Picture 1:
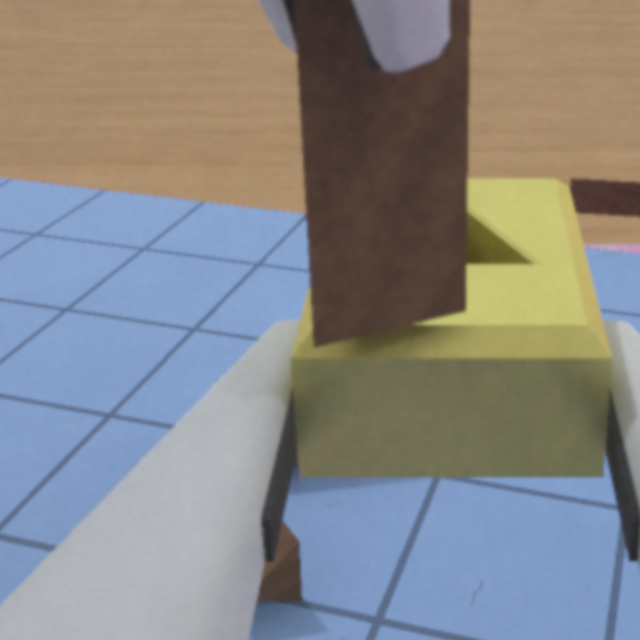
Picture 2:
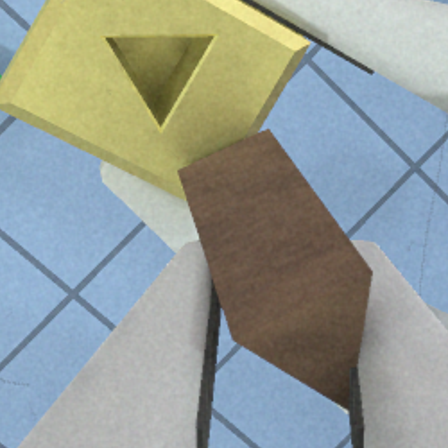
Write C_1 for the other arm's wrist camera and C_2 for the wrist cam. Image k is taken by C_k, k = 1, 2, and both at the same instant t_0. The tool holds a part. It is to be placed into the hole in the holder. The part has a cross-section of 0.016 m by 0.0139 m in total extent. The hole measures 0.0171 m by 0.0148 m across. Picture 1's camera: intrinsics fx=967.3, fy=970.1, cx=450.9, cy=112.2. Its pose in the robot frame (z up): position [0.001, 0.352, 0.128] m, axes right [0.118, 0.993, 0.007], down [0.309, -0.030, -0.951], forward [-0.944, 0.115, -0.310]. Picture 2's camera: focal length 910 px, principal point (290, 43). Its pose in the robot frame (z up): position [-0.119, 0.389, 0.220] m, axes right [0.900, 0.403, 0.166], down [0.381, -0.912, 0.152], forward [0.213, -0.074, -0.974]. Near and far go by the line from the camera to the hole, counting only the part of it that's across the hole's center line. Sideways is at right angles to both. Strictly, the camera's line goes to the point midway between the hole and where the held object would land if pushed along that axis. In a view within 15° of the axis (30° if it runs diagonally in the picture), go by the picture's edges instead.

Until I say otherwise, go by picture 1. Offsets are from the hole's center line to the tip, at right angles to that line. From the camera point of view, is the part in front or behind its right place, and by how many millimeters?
In front, 18.1 mm

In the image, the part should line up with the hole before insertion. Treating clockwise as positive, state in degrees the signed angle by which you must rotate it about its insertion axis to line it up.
+23°

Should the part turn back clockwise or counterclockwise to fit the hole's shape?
clockwise

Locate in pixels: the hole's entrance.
(462, 241)

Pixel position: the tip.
(376, 305)

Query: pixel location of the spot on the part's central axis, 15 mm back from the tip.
(373, 173)

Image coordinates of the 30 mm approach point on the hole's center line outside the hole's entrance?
(463, 1)

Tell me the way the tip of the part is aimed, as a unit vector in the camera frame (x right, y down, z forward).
[-0.01, 0.93, 0.38]

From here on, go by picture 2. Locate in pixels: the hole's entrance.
(160, 68)

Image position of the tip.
(234, 173)

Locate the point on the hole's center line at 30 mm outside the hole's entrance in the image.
(180, 119)

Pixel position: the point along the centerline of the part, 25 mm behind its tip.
(264, 234)

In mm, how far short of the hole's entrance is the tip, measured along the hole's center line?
2.9 mm

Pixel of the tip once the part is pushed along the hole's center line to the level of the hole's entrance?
(231, 168)

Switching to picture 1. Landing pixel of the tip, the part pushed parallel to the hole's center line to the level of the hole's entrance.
(377, 329)
